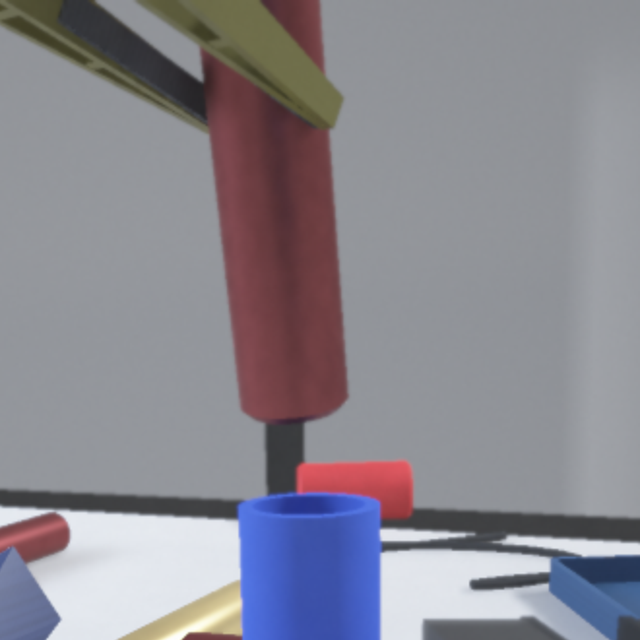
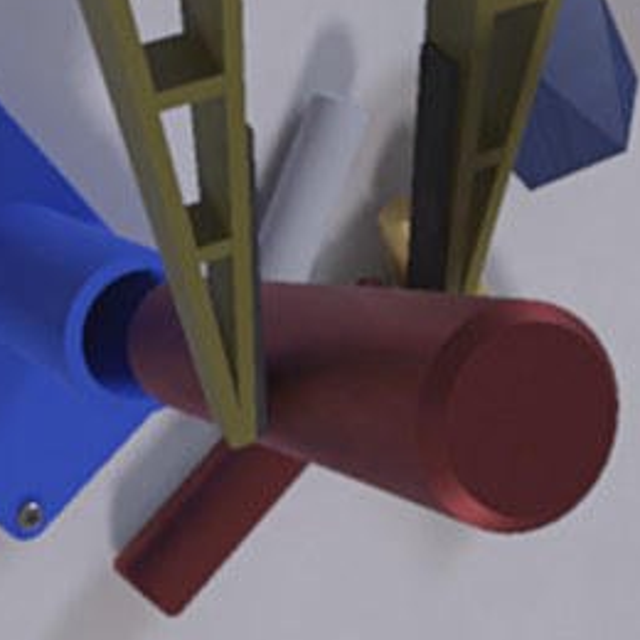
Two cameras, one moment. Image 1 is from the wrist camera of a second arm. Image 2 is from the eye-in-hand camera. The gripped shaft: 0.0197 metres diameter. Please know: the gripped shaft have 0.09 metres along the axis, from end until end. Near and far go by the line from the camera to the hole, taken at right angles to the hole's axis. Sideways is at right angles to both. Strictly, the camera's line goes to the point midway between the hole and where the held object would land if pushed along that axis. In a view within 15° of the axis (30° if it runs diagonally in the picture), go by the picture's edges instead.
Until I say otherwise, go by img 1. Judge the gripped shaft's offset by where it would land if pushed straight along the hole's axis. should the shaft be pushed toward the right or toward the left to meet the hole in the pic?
toward the right
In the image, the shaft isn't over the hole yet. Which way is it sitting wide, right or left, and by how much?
Left, 2.1 mm
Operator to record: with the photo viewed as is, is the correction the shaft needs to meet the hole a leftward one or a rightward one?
Rightward
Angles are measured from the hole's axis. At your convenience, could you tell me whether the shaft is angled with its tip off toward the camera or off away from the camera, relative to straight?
Away
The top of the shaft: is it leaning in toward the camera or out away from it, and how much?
In toward the camera, 13 degrees
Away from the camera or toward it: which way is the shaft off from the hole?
toward
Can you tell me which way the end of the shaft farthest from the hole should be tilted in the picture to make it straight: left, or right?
Right
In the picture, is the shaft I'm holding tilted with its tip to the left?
No
